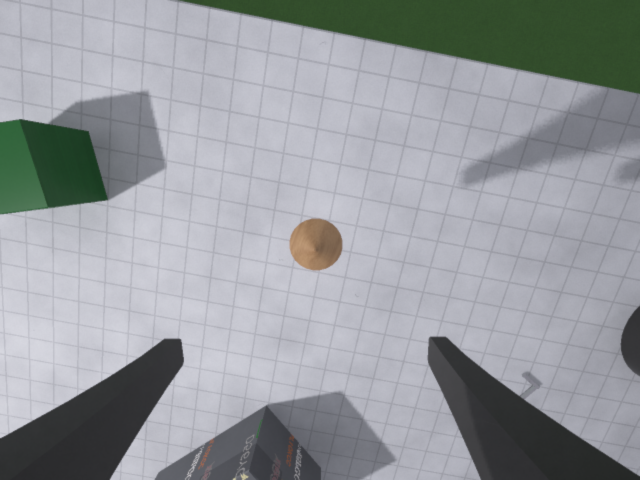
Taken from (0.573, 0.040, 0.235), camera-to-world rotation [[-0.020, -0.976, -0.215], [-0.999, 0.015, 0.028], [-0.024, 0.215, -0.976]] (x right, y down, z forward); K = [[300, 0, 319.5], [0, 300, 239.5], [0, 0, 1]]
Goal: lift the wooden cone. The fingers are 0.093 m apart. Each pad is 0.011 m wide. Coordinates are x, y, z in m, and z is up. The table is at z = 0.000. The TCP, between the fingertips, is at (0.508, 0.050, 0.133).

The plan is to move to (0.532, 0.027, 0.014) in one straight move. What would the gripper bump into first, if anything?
Nothing
